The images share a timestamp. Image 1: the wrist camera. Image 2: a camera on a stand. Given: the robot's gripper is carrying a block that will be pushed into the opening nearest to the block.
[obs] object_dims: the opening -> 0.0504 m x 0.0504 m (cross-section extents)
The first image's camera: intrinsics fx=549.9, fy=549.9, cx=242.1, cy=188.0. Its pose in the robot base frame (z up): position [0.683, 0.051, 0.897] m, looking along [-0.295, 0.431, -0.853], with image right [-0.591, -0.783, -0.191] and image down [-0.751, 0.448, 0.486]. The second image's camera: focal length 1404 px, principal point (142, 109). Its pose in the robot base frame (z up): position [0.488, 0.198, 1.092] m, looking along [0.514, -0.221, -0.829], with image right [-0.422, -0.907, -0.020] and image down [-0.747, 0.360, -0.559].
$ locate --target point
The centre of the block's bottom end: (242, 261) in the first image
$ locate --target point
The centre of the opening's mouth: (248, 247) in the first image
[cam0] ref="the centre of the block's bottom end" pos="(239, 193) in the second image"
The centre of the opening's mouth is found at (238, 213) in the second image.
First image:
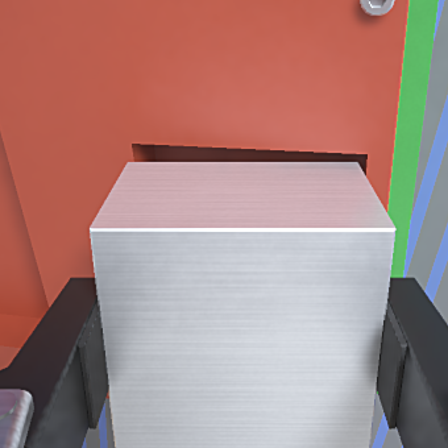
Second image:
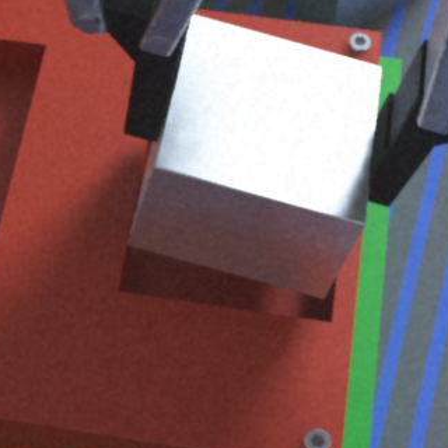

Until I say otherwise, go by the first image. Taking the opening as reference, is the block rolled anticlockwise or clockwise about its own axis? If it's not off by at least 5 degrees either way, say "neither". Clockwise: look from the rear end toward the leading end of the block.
neither
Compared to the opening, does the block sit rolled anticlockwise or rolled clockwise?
Clockwise
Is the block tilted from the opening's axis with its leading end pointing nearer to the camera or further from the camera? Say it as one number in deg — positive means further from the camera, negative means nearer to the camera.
10
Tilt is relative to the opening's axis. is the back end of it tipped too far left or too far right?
right
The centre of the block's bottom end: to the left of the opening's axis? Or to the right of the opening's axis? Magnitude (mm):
0 mm
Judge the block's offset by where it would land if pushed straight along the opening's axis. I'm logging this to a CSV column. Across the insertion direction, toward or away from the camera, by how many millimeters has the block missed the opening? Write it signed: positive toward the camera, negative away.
1
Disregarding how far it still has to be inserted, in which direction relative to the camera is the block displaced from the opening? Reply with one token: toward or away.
toward
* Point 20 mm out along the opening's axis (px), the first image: (230, 304)
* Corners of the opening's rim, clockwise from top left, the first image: (131, 143), (367, 154), (353, 339), (158, 318)
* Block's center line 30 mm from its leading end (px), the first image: (242, 351)
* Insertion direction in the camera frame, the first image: [0.19, -0.49, 0.85]
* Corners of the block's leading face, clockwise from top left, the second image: (163, 95), (342, 145), (323, 299), (127, 245)
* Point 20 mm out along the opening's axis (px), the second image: (241, 170)
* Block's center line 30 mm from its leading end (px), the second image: (273, 116)
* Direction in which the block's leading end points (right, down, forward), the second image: [-0.19, 0.62, 0.76]
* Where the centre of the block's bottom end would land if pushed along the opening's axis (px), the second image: (238, 209)
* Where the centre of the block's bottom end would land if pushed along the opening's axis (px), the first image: (248, 242)
